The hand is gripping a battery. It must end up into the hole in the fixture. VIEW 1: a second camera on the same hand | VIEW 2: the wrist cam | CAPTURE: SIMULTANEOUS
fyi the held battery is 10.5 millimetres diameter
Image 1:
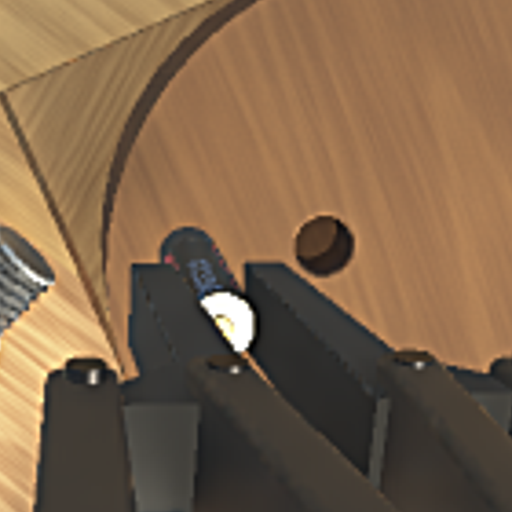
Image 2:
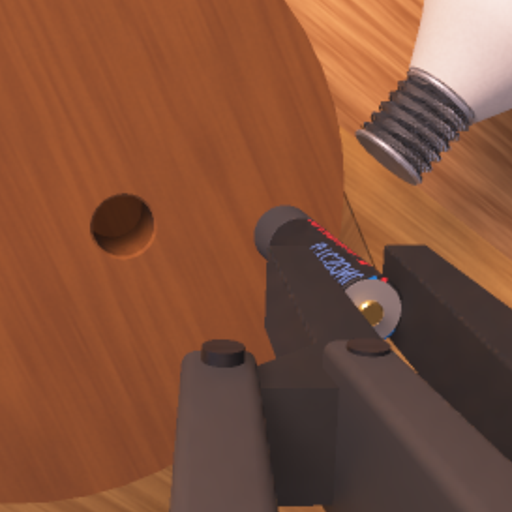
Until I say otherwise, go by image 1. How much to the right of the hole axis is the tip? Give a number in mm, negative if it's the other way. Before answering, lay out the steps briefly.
Tip at (187, 255), hole at (323, 245)
Gap along the axis ≈ 9.2 mm
Pushed straight in, it lands at (182, 243)
Its miss has a component of 141.6 px to the left
Scale that way ≈ 5.3 px/mm
Offset = 141.6 / 5.3 = 26.7 mm
Answer: -26.7

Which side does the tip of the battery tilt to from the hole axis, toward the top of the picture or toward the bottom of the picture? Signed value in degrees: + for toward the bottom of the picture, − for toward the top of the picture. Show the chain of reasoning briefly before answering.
Tip at (187, 255)
30 mm back along its center line: (208, 300)
If it were straight, that would be at (208, 300)
The difference has a component of 0.0 px toward the bottom of the picture
At about 6.35 px/mm, that's 0.0 / 6.35 = 0.0 mm
Its rear end leans asin(0.0 / 30) = 0° that way
Answer: 0
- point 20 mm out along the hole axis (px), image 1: (348, 271)
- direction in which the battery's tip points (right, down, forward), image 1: [0.09, -0.24, 0.97]
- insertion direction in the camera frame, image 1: [0.09, -0.24, 0.97]
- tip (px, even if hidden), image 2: (282, 233)
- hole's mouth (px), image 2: (123, 226)
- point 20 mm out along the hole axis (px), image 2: (141, 256)
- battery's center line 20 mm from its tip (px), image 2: (316, 265)
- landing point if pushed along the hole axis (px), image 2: (268, 221)
